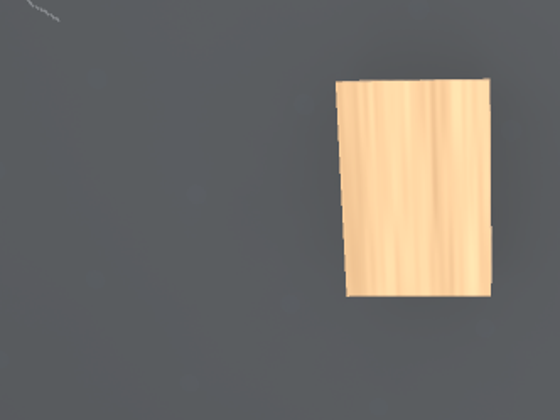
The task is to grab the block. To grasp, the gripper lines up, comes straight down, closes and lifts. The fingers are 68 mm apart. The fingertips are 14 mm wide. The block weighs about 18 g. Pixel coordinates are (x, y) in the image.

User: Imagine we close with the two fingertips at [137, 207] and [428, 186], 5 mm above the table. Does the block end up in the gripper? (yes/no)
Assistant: no
